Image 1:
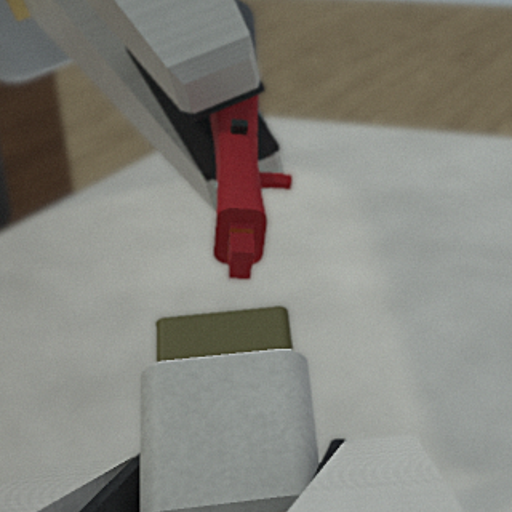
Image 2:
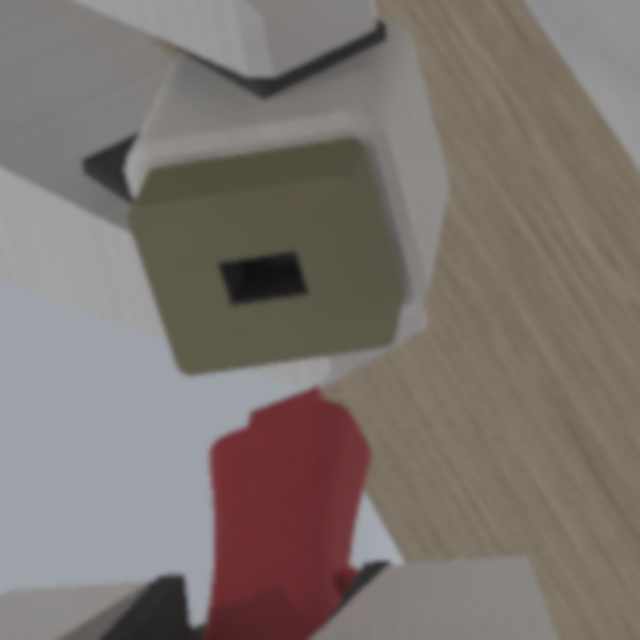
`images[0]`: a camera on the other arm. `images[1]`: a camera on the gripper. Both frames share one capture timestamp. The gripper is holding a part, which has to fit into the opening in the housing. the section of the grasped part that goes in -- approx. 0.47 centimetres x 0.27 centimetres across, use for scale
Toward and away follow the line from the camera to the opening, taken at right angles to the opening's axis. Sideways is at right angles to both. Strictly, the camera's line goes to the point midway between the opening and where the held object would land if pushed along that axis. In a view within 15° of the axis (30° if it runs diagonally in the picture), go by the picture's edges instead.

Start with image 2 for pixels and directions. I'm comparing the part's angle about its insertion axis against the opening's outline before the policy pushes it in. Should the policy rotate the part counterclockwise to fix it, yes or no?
No.
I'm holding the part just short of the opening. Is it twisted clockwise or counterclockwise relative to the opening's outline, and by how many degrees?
Counterclockwise, 10.9 degrees.
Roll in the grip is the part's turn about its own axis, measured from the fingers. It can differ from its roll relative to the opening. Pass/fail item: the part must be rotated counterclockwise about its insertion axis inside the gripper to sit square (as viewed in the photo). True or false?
False
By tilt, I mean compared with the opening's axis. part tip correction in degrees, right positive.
5.7
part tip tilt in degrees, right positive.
-5.7
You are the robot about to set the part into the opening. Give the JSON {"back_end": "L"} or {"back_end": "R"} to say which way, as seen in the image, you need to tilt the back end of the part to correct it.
{"back_end": "L"}
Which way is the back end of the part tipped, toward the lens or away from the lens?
Toward the lens
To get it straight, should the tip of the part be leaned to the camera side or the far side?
Lean it 2.5° to the camera side.
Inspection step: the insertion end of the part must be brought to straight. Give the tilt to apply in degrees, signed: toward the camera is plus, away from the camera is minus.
2.5°
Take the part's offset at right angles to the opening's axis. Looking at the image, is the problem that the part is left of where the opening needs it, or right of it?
It's right of it.
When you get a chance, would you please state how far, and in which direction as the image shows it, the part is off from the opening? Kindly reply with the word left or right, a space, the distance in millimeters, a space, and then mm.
right 4.3 mm
